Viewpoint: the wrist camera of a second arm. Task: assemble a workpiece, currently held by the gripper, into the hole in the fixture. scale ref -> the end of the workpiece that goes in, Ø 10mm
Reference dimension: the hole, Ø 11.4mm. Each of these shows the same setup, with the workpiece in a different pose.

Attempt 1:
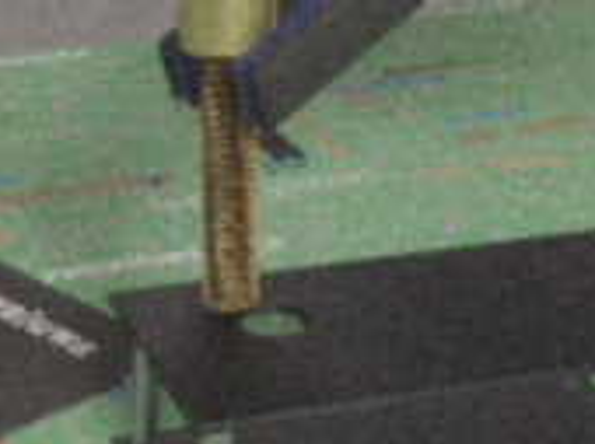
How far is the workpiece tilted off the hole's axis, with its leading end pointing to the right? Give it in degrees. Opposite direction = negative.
3

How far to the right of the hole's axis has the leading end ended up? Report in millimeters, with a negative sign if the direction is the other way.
-7.5

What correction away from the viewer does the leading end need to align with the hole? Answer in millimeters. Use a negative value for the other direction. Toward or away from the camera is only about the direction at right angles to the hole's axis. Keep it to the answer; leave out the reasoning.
-5.2

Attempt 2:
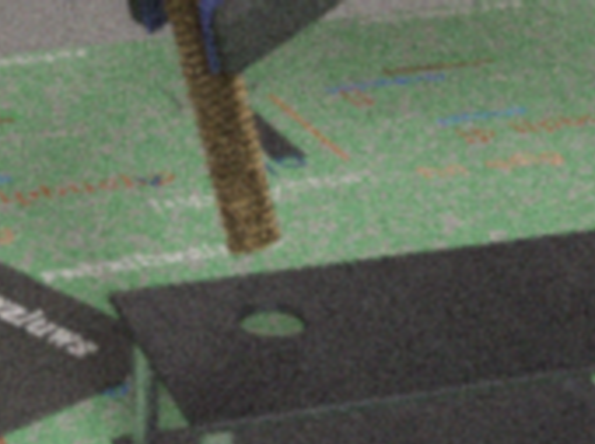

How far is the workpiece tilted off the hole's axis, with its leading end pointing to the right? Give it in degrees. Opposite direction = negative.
17

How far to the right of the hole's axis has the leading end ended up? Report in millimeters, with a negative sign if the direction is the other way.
-3.7

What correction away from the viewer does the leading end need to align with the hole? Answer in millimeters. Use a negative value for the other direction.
-1.7

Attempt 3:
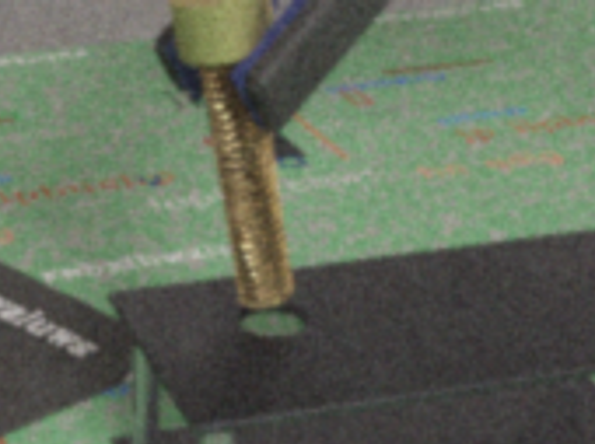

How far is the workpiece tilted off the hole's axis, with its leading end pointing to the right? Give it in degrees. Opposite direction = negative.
11

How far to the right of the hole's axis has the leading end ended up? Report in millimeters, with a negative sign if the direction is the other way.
-1.3

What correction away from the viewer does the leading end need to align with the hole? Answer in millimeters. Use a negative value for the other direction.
-2.3

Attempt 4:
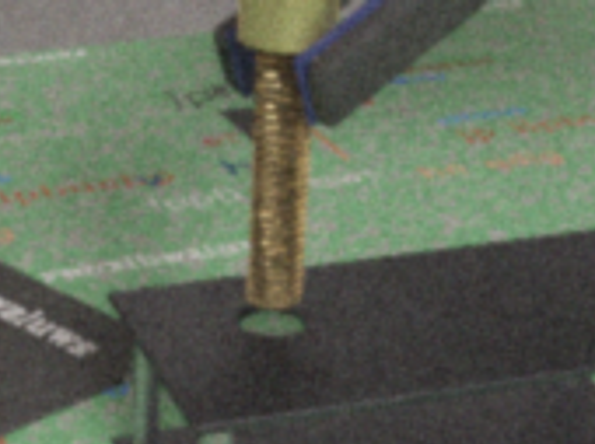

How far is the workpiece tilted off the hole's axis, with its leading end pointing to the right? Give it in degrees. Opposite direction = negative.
0

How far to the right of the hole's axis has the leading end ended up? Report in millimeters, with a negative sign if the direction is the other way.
0.0

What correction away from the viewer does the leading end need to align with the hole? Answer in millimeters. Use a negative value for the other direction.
0.0

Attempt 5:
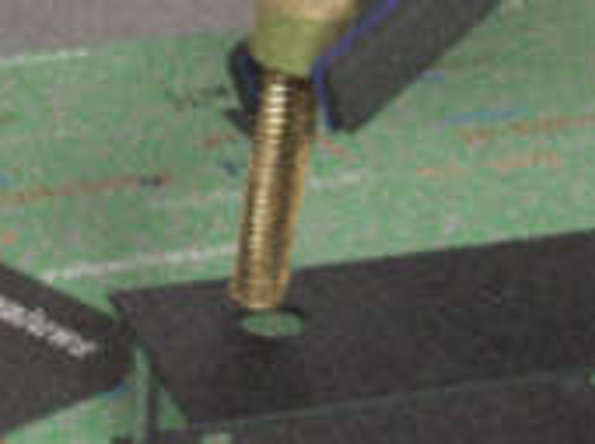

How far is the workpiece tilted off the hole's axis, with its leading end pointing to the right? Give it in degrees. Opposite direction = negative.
-7

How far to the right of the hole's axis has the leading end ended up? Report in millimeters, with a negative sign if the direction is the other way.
-3.0

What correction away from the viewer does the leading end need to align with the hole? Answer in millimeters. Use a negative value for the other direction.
-3.3

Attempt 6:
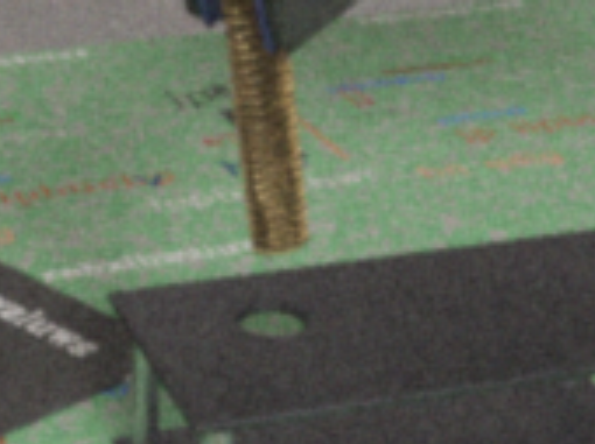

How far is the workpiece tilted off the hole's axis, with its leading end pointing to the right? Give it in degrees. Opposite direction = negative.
9

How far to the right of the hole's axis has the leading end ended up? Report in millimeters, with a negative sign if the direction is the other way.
0.6

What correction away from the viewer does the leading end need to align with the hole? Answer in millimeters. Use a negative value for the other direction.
12.0

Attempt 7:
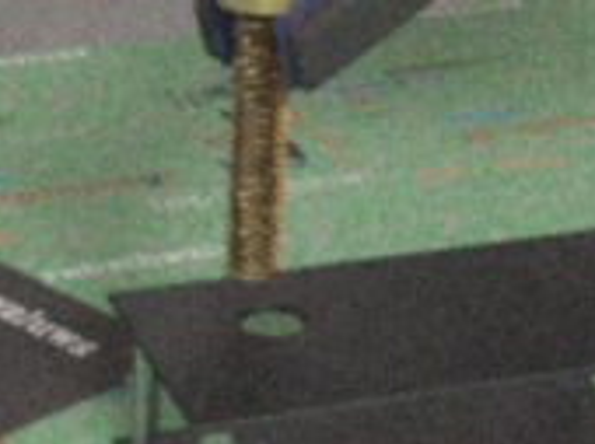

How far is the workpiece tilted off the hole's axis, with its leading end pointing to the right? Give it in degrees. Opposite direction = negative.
-1

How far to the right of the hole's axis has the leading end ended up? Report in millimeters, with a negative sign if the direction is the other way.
-4.2

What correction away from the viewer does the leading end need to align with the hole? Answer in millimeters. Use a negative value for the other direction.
-1.9

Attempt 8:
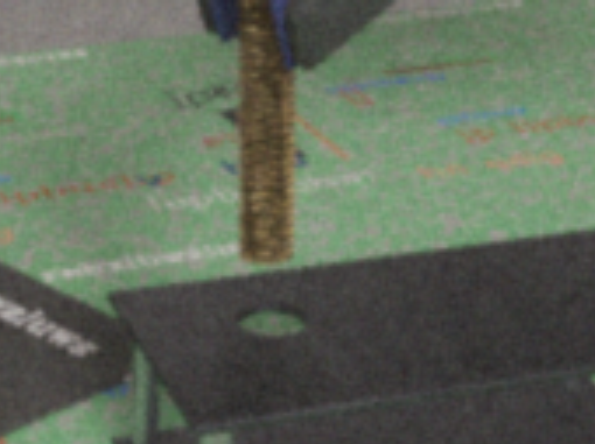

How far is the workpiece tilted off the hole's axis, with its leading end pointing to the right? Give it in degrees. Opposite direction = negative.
2

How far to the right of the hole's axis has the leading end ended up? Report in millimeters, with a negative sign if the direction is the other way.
-1.7

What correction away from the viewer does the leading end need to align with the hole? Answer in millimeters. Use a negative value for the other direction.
-1.3
